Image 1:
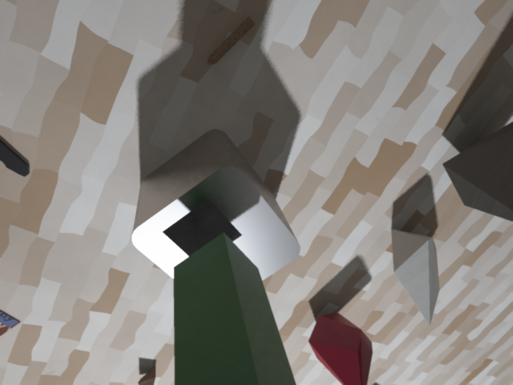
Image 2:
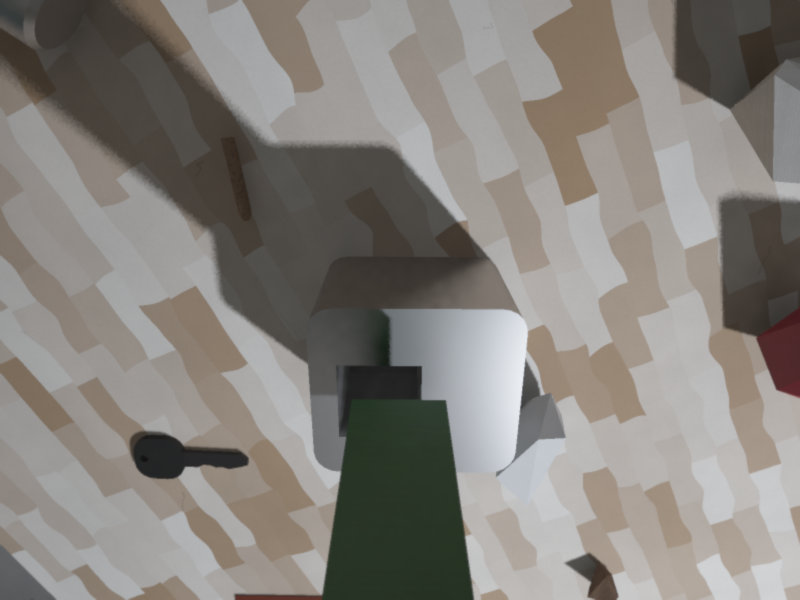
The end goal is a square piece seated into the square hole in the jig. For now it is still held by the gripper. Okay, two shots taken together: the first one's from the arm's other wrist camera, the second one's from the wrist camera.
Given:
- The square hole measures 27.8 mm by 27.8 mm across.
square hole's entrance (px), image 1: (203, 233)
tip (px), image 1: (217, 267)
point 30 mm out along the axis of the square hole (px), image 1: (209, 274)
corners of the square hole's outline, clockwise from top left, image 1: (161, 231), (208, 198), (242, 235), (198, 265)
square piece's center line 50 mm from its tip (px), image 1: (234, 368)
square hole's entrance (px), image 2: (379, 402)
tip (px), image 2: (398, 438)
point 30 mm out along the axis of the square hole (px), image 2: (375, 461)
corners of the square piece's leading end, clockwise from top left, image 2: (351, 399), (446, 399), (442, 475), (354, 475)
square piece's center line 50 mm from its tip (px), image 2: (397, 583)
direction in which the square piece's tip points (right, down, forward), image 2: [0.00, -0.38, 0.93]
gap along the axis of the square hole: 20.5 mm
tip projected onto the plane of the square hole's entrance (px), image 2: (398, 400)
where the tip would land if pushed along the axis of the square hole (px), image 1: (212, 240)
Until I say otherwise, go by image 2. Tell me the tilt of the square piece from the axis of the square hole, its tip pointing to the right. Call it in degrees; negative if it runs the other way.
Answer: 0
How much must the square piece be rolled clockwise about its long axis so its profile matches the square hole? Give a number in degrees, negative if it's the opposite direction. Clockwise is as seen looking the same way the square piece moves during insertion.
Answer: 0
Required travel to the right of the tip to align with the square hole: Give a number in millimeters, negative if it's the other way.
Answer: -6.4
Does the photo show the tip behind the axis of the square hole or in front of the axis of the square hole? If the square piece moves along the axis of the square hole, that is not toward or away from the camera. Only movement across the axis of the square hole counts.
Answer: in front
